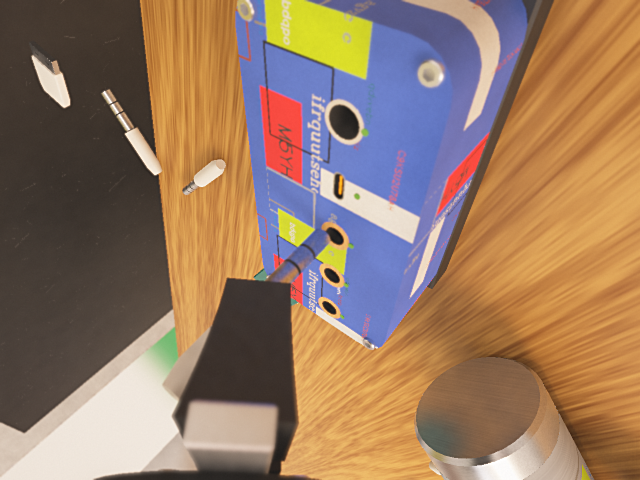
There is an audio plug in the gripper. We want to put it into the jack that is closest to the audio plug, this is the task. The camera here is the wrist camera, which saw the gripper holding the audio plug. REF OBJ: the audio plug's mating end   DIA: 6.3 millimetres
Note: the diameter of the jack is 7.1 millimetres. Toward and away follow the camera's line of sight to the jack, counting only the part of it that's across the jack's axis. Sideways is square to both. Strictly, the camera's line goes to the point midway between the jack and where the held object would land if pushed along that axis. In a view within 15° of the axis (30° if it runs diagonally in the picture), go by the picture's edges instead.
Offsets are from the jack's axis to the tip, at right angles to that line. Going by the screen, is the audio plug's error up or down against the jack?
The error is up on the screen.

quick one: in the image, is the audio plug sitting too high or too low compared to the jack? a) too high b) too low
a

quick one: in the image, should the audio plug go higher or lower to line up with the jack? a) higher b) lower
b

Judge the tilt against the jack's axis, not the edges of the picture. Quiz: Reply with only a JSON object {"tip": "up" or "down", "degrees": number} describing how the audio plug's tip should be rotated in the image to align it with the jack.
{"tip": "down", "degrees": 2}

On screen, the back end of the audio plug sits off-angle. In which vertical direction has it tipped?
Down

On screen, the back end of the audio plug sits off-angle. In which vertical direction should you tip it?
Up

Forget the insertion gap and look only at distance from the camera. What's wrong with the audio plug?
Too far from the camera.

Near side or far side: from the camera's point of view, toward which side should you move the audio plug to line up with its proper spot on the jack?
Near side

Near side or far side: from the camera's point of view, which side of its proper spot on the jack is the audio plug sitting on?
Far side
